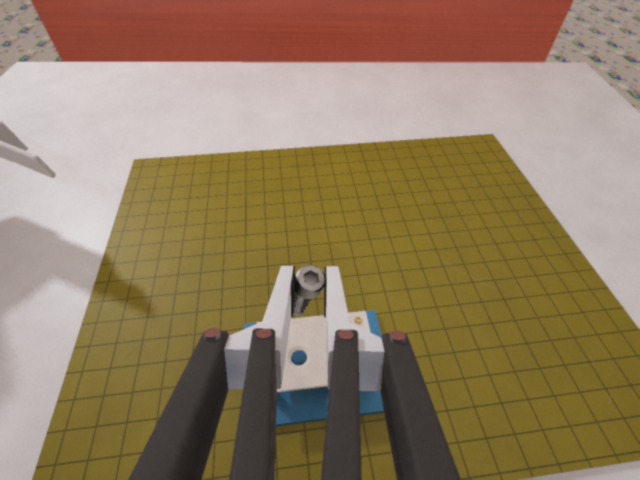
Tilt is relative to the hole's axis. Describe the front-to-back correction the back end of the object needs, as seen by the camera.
Leaning away from the camera
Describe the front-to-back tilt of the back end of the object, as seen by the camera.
Leaning toward the camera
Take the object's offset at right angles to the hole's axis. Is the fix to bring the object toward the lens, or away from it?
Toward the lens, 11.1 mm.
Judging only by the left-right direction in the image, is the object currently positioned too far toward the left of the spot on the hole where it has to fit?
No
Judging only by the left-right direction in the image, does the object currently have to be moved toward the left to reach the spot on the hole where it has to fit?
Yes
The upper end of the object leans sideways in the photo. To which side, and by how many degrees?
Right, 10°
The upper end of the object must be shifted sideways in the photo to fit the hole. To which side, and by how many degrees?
Left, 10°
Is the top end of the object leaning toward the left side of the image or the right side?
Right side
